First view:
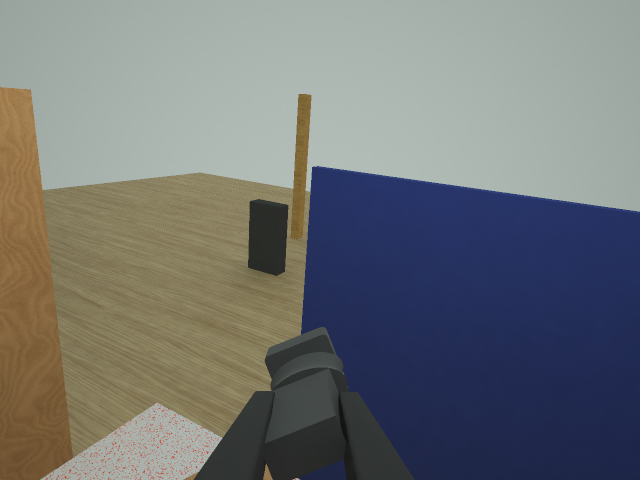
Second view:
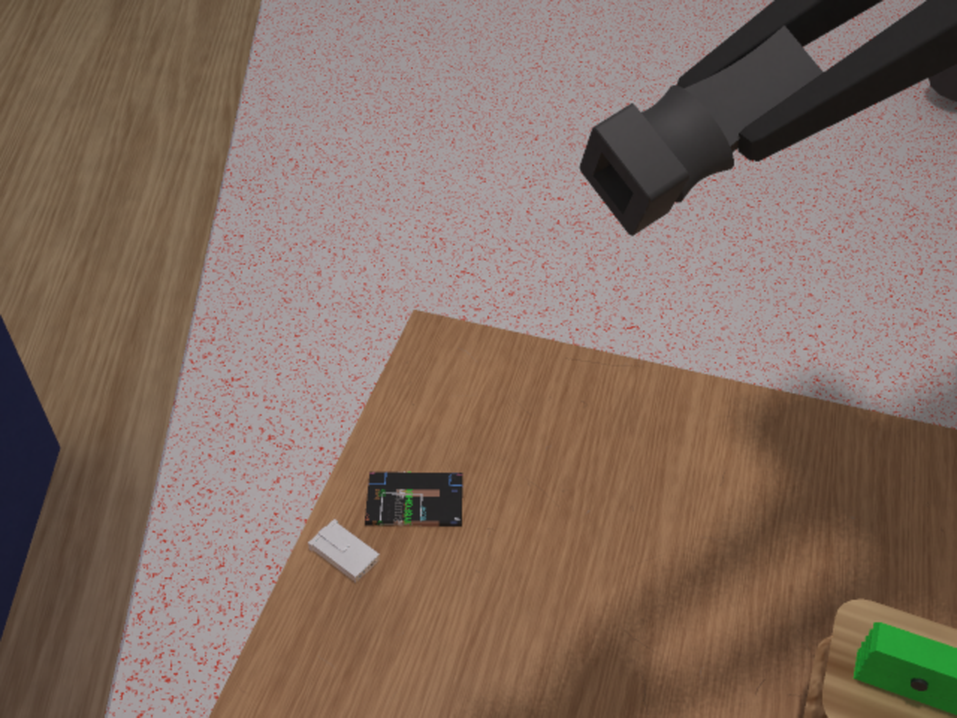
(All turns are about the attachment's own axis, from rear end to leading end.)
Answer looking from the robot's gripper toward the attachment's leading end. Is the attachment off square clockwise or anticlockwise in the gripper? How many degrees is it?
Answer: anticlockwise, 22.5 deg
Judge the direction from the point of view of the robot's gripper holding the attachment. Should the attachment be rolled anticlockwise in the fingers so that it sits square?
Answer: no
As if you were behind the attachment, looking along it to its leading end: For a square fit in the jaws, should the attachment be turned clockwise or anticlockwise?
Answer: clockwise
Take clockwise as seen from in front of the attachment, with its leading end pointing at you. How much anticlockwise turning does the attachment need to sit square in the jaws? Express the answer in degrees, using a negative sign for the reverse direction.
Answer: 22.5
